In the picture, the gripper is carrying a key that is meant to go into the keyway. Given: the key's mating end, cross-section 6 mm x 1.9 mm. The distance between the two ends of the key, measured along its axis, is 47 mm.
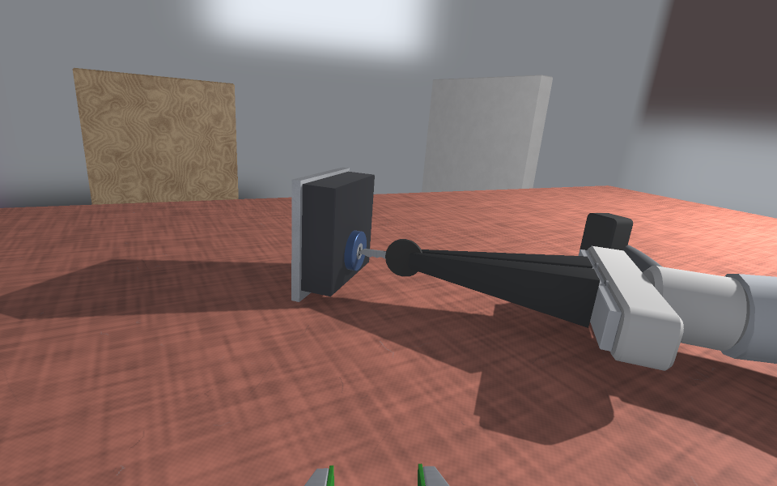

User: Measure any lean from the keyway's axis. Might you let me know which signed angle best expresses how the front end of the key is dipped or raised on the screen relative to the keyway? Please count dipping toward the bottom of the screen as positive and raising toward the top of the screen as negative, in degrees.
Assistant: +2.5°
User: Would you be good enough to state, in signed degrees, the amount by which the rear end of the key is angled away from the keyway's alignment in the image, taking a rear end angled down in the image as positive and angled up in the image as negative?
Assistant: -2.5°
